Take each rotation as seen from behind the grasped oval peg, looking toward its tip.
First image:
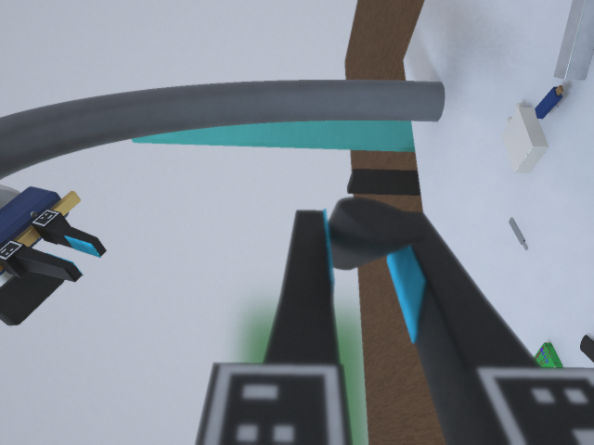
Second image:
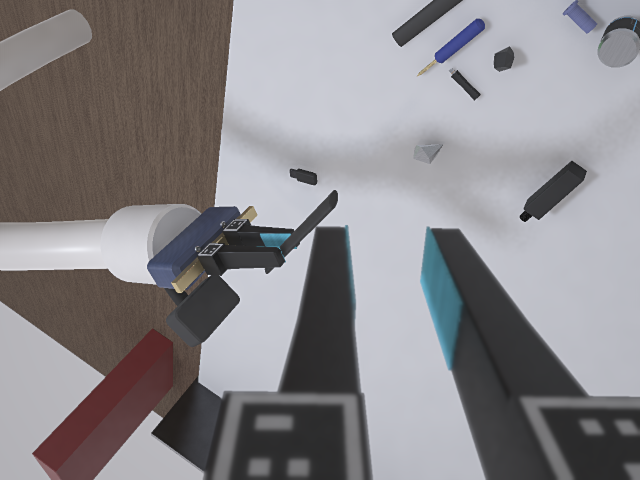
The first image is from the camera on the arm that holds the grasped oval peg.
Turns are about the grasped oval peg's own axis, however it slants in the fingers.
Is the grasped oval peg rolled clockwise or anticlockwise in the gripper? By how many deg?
Clockwise, 20°
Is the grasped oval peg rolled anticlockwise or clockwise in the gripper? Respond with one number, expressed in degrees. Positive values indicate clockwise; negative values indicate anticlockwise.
20
